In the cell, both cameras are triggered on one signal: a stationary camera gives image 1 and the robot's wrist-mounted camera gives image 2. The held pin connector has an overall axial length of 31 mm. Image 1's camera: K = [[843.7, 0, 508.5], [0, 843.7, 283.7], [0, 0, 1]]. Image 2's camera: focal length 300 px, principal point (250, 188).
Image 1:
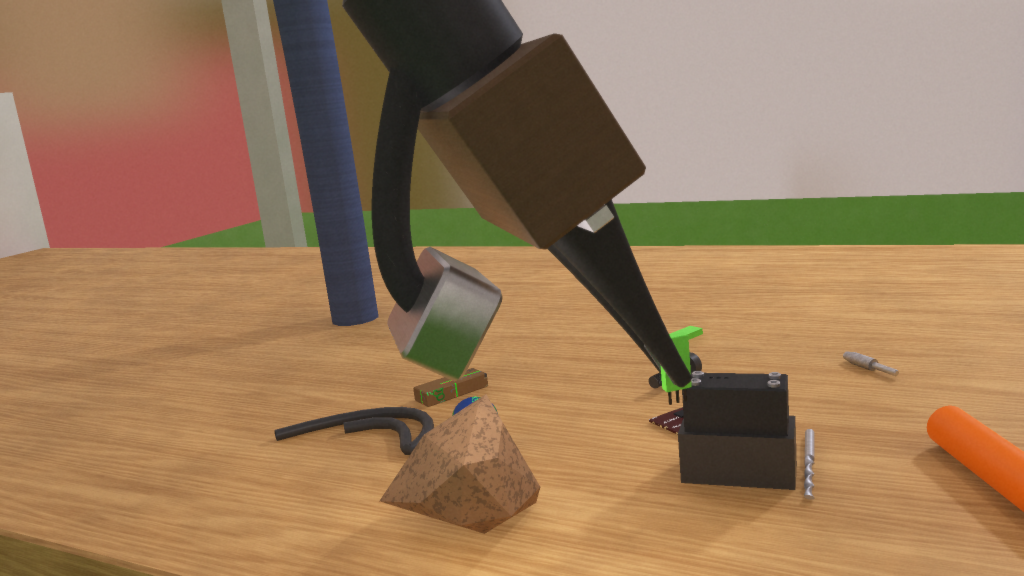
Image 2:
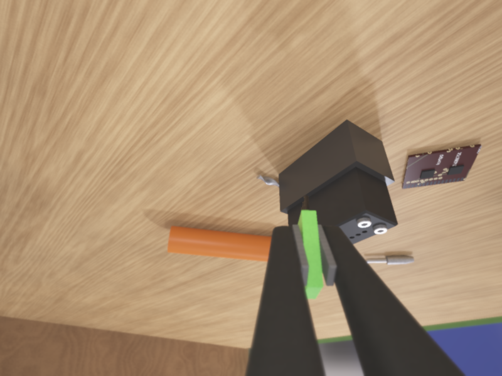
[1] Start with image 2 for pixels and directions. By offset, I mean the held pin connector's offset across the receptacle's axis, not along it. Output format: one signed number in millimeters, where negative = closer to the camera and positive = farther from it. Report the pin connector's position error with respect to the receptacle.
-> -41
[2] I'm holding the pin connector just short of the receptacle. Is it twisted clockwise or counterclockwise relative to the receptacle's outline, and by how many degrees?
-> Counterclockwise, 34 degrees.
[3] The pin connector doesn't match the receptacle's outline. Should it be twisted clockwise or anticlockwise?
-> clockwise
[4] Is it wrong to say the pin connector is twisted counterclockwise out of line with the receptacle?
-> No
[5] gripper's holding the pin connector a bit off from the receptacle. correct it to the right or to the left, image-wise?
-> to the right
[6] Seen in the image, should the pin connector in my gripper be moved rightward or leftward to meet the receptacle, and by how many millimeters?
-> Rightward, 18 mm
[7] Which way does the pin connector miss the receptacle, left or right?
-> left
